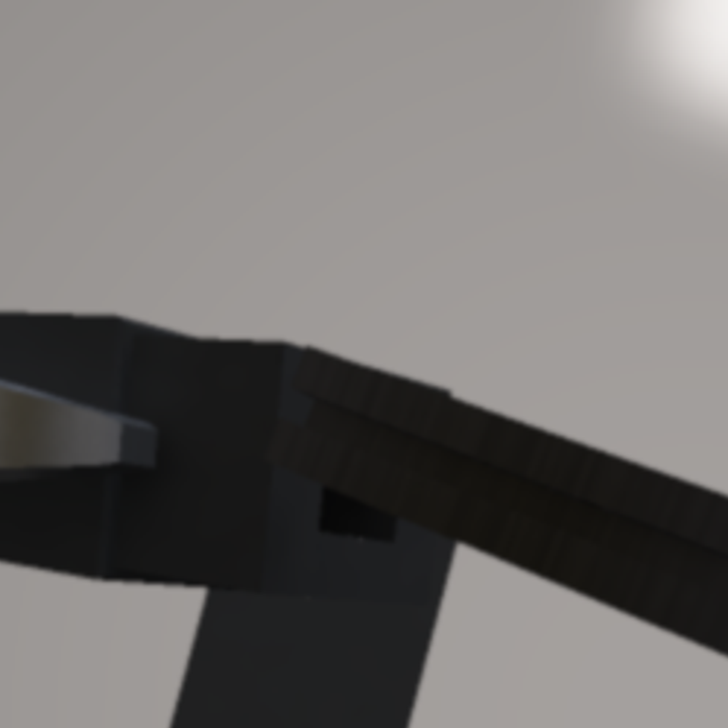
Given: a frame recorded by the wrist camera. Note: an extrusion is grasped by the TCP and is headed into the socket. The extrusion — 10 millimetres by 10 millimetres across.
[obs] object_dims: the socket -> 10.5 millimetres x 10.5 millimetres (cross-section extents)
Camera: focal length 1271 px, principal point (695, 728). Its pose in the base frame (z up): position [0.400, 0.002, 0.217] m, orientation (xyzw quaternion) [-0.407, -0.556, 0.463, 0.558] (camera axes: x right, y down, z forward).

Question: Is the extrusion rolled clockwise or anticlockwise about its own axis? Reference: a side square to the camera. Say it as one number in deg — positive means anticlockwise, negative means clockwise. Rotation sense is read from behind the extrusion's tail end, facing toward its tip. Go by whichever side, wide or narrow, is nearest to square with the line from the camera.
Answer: -3

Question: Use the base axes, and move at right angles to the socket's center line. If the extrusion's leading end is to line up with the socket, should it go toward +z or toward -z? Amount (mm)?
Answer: 2 mm -z

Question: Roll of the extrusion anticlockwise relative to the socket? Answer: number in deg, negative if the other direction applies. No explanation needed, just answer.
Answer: -9

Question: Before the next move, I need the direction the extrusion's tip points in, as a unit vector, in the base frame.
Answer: [-0.38, -0.90, 0.19]

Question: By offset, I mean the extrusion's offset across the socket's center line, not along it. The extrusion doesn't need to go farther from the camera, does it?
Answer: Yes, it does.

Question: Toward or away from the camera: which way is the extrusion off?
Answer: Toward the camera

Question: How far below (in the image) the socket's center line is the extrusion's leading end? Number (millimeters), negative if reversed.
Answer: -5

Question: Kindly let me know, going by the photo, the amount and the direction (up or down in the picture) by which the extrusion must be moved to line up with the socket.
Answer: Down, 5 mm

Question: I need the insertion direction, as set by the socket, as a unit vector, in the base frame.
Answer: [-0.43, -0.90, -0.01]

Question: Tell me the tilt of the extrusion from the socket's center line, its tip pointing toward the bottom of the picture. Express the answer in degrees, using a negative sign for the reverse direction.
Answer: -12

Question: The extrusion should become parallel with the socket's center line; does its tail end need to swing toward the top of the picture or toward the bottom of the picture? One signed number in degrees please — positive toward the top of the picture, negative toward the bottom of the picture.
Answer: 12

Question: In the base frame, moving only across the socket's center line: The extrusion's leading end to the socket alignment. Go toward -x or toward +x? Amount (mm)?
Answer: 13 mm -x

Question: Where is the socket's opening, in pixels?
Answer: (363, 485)

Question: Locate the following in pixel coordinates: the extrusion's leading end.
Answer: (327, 422)

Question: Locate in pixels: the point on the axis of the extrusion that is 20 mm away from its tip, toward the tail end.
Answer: (502, 490)

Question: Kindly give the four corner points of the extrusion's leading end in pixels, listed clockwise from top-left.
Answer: (307, 344), (387, 387), (346, 492), (263, 459)

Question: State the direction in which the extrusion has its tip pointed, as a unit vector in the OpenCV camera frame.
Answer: [-0.81, -0.38, 0.45]

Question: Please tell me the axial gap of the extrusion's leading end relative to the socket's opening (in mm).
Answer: 9

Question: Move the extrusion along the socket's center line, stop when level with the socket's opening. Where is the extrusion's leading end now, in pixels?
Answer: (256, 416)

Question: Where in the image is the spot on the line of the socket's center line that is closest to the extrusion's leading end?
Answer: (430, 493)

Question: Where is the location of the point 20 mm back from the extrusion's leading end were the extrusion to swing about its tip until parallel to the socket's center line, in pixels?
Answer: (512, 437)
